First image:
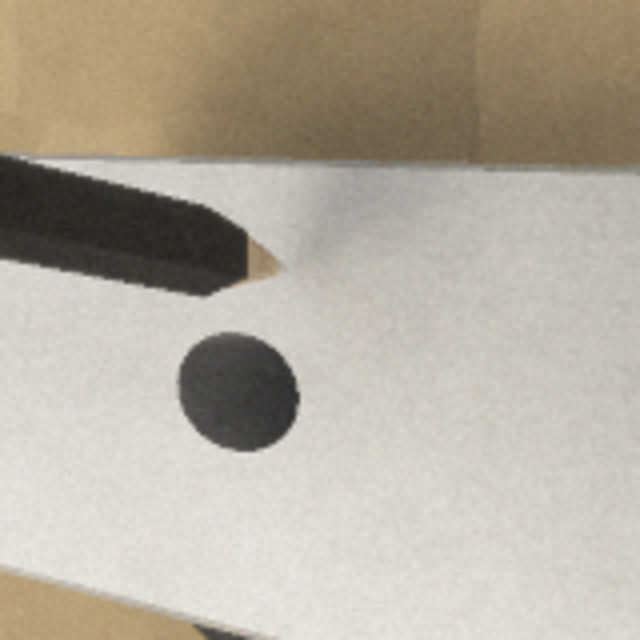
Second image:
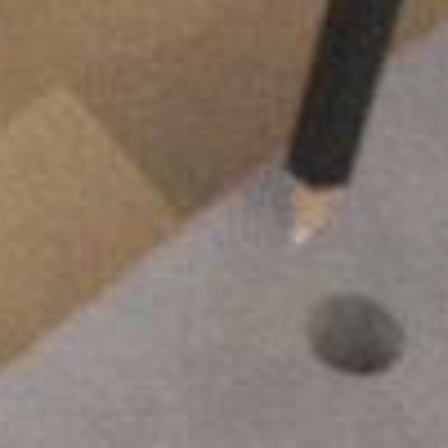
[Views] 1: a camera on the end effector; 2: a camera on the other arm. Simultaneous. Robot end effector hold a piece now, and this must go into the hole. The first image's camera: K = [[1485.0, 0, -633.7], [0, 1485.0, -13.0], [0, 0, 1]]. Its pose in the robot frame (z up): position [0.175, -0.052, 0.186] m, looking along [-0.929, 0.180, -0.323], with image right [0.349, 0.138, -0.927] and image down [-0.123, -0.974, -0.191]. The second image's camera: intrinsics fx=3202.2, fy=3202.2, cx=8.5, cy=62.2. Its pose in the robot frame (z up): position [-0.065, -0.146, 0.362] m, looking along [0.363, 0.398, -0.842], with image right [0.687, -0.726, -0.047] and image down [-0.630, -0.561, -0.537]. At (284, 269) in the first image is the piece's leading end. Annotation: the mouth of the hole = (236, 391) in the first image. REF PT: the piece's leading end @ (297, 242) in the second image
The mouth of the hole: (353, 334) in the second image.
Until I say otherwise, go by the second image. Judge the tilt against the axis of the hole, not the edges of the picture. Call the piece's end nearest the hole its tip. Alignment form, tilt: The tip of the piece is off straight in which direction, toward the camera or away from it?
The tip is off straight by 2° away from the camera.
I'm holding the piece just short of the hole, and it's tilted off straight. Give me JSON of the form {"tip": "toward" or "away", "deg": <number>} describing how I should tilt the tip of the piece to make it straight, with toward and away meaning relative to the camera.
{"tip": "toward", "deg": 2}
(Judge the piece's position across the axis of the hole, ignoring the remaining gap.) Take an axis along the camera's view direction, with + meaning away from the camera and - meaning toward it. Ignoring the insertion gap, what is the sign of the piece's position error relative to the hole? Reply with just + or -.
+
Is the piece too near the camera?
No
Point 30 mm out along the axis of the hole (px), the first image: (64, 367)
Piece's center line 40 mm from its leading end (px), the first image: (30, 213)
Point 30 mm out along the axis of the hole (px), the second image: (415, 149)
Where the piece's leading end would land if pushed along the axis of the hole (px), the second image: (295, 248)
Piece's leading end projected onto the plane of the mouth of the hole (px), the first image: (289, 270)
